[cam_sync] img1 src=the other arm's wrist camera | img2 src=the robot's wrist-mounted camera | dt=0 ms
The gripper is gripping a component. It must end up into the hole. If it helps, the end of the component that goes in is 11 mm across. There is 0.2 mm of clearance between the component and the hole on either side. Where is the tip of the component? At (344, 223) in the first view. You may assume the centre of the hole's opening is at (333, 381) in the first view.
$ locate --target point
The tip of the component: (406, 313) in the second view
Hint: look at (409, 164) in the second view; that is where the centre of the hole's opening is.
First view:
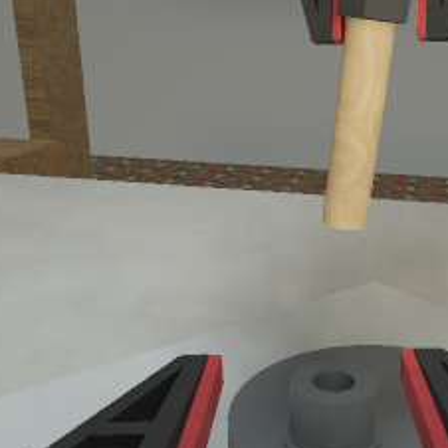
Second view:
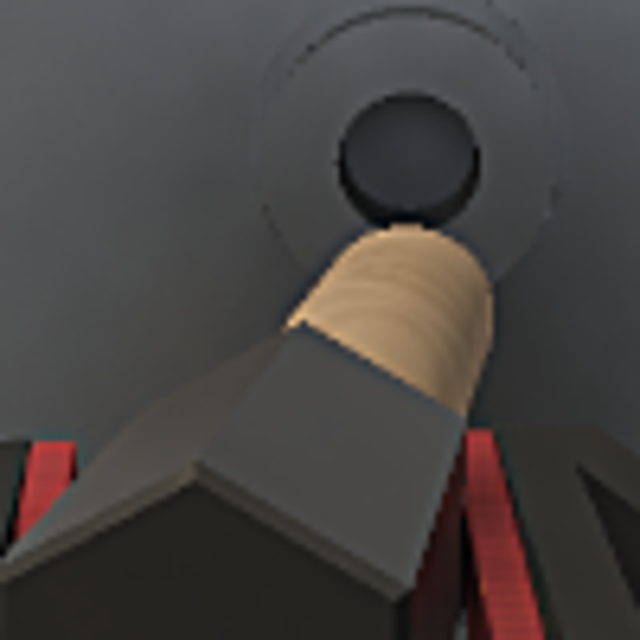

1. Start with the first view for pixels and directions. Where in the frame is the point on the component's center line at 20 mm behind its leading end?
(355, 142)
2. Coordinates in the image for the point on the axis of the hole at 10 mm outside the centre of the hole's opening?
(334, 347)
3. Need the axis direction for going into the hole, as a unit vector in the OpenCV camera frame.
[-0.03, 0.93, 0.38]
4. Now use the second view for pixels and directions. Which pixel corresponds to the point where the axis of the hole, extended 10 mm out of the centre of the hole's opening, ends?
(408, 179)
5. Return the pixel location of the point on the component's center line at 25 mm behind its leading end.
(361, 397)
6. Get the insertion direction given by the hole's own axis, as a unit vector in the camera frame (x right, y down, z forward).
[0.03, -0.15, 0.99]
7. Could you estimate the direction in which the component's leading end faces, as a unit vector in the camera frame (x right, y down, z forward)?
[0.12, -0.15, 0.98]
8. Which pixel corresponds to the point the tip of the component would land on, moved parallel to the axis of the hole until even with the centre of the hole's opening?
(407, 221)
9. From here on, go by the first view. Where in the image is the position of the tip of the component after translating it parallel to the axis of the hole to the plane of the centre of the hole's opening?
(338, 373)
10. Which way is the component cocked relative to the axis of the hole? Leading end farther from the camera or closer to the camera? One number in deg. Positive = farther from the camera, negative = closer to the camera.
1.0
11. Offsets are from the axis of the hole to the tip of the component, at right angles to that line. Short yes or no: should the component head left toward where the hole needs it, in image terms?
Yes
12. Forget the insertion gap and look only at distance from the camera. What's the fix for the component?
Move it toward the camera.
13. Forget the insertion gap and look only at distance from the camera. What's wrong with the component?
Too far from the camera.
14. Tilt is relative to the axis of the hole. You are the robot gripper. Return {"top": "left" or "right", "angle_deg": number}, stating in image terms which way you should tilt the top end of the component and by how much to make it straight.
{"top": "left", "angle_deg": 5.2}
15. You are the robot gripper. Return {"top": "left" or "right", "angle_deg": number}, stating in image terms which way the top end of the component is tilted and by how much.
{"top": "right", "angle_deg": 5.2}
